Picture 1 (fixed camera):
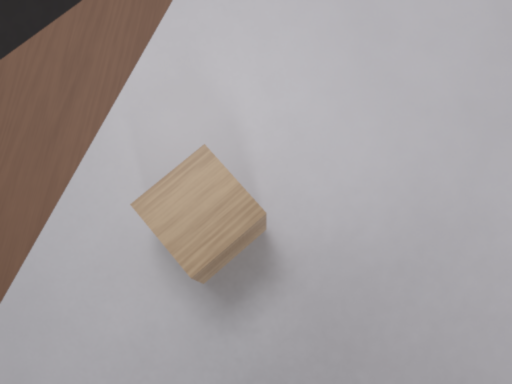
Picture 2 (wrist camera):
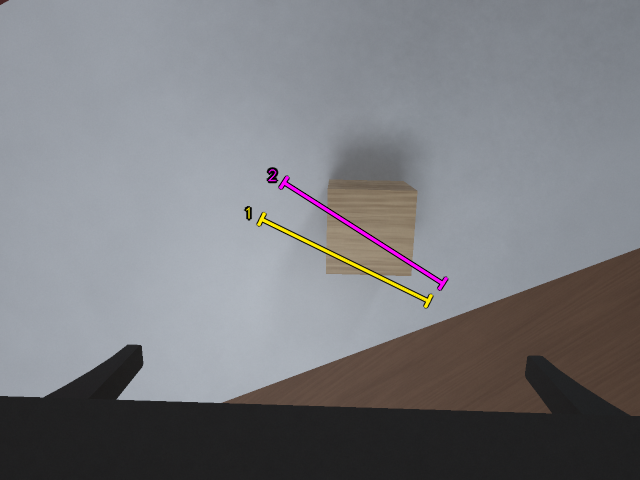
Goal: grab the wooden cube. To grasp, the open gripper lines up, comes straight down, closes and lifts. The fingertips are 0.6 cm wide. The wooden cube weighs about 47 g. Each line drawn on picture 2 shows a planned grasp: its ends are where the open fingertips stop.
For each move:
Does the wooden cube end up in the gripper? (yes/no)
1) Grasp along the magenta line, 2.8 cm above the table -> yes
